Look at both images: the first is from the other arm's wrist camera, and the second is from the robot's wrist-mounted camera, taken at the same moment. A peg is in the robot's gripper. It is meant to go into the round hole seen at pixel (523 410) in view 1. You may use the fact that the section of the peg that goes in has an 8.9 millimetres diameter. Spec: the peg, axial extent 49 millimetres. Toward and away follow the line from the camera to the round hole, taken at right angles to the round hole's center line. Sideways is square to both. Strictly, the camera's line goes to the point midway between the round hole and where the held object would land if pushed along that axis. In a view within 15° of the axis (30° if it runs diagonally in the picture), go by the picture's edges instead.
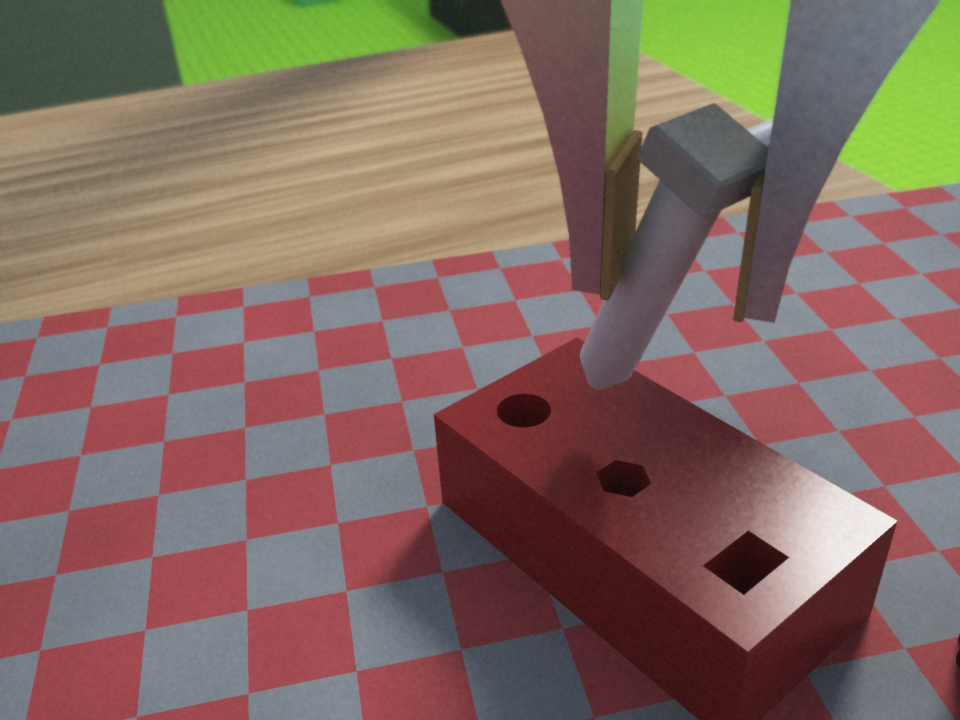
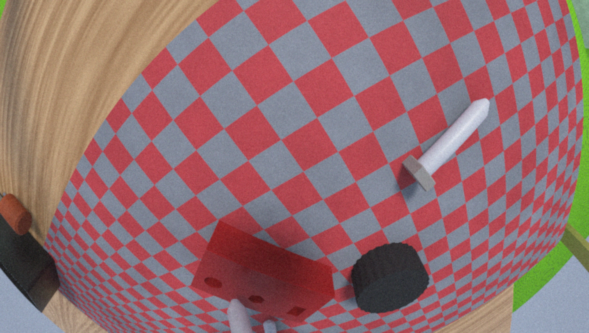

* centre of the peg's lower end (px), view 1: [597, 381]
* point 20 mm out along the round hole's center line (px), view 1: [520, 311]
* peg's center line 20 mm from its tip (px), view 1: [638, 299]
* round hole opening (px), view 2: [213, 282]
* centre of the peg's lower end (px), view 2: [234, 300]
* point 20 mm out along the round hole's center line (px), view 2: [202, 316]
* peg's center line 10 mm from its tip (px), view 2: [238, 319]
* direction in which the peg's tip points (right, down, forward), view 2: [-0.32, -0.55, 0.78]
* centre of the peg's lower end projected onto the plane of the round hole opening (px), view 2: [237, 285]
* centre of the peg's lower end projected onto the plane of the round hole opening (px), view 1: [595, 423]
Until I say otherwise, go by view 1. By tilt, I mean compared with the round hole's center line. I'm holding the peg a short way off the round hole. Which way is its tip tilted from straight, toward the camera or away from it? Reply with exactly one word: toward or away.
away
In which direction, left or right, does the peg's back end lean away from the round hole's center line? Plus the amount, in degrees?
15° right
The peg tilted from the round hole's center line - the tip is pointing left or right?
left
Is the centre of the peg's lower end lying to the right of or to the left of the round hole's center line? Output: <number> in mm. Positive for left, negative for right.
-12.1
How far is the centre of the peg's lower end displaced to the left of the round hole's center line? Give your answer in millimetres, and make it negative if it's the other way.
-12.1
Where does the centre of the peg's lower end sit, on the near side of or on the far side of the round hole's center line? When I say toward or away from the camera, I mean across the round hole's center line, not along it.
near side
